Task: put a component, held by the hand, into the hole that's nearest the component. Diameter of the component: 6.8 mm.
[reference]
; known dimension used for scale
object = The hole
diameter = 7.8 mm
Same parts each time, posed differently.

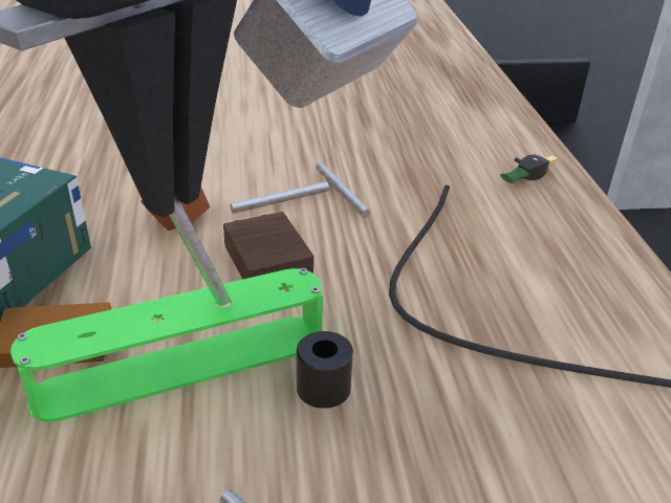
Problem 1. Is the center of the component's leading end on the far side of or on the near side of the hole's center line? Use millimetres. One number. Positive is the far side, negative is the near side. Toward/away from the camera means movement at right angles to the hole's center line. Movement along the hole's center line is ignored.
-2.5
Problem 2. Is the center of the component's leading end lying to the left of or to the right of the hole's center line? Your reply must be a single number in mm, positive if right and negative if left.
0.1
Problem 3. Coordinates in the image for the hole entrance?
(223, 302)

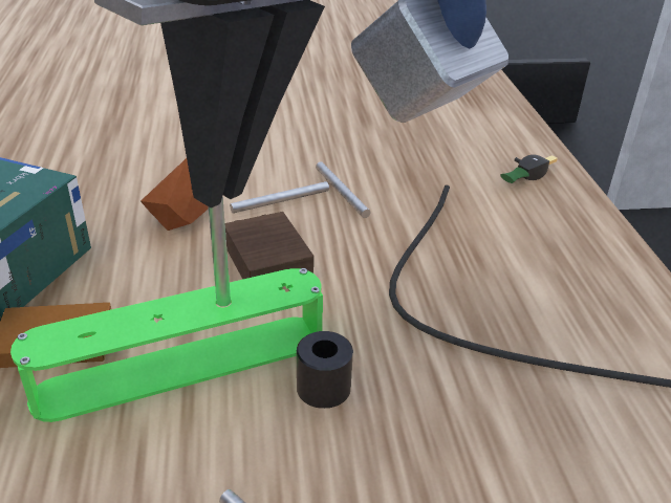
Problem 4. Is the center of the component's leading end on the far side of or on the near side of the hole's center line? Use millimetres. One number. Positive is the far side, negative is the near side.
-0.1
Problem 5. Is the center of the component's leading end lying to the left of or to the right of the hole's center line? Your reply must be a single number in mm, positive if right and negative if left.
0.1
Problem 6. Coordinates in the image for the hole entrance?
(223, 302)

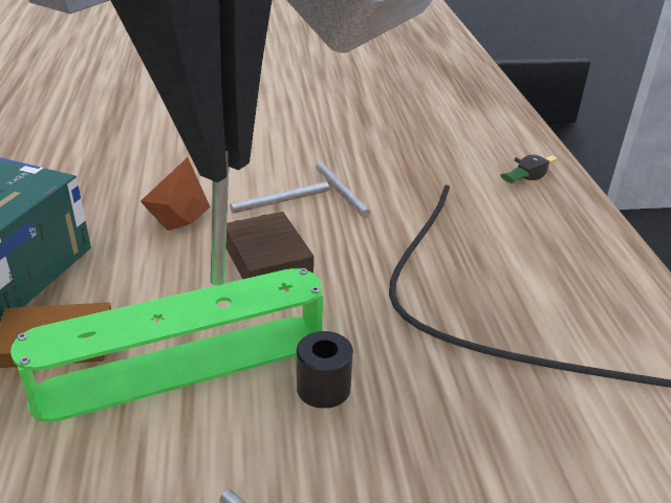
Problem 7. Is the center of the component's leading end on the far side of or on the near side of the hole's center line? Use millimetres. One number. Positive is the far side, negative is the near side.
1.6
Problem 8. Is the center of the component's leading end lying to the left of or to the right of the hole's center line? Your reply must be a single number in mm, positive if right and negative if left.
-2.0
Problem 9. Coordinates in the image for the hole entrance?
(223, 302)

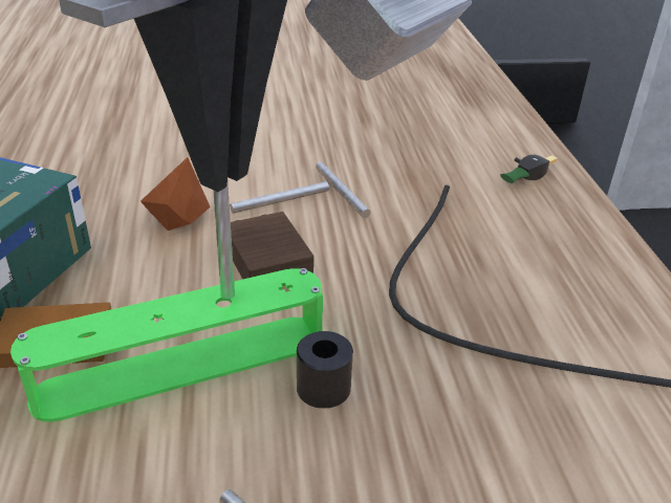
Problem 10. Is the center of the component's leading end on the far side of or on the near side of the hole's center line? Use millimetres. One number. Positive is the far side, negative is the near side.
2.8
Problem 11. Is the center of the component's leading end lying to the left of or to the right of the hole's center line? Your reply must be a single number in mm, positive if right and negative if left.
2.3
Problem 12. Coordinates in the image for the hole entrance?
(223, 302)

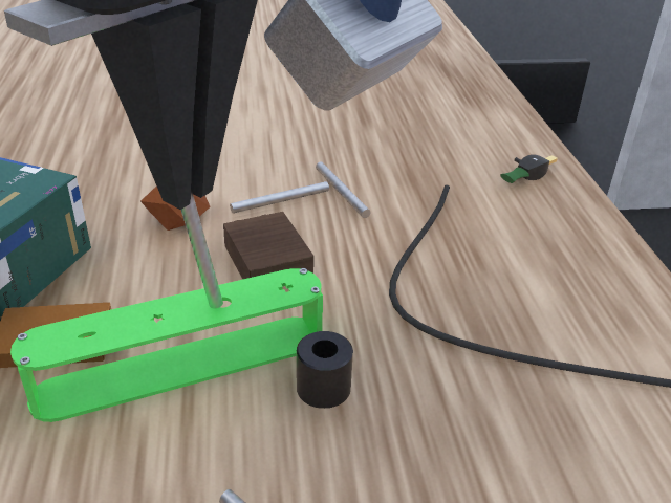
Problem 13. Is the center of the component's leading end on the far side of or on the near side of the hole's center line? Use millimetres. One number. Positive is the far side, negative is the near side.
-3.4
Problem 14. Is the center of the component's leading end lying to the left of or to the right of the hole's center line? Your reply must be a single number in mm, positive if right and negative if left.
-3.5
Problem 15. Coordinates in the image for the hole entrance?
(223, 302)

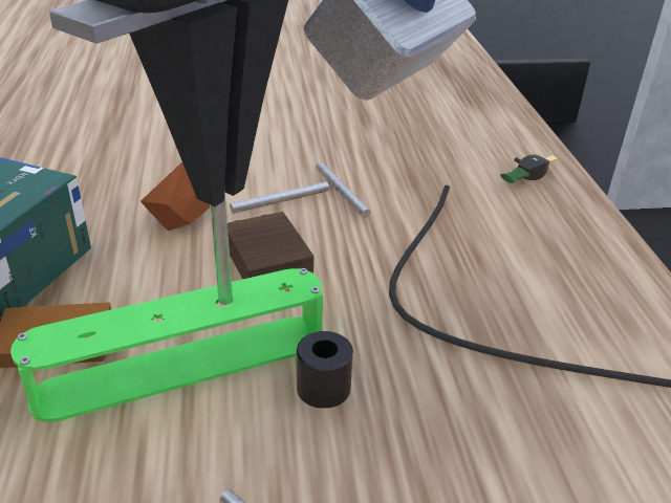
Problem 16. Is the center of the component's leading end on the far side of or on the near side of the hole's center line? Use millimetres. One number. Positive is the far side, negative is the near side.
1.2
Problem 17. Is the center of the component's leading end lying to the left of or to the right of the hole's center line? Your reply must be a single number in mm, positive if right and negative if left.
1.1
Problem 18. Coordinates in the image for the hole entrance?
(223, 302)
